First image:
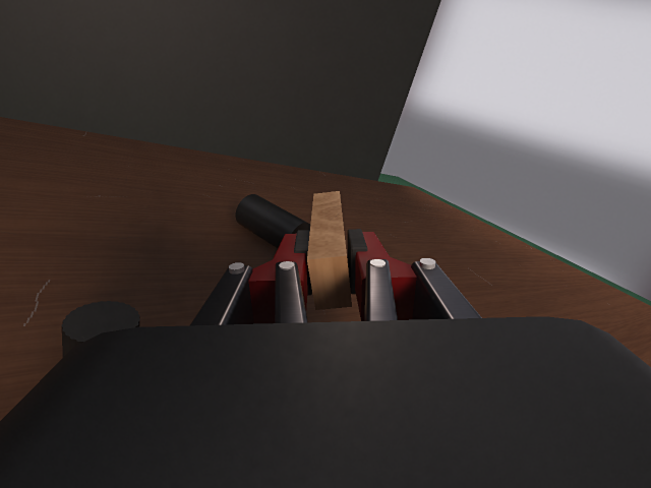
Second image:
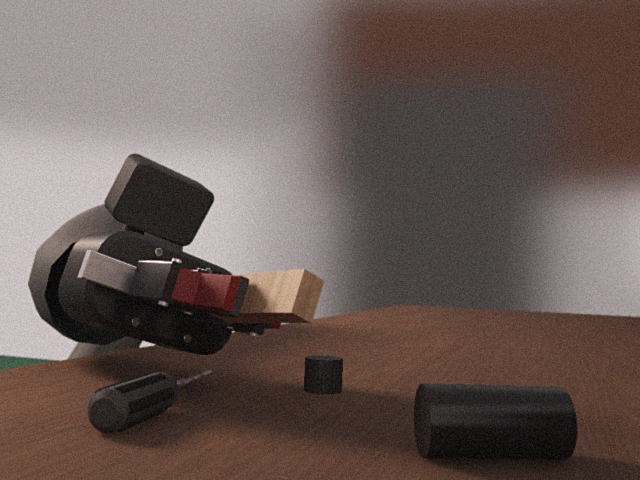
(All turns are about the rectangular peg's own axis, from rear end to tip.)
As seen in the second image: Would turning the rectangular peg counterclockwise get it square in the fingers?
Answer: Yes

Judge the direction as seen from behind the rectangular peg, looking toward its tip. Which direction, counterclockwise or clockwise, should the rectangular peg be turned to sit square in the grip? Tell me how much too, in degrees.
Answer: 6° clockwise

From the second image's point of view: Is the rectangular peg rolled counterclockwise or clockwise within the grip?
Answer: Clockwise
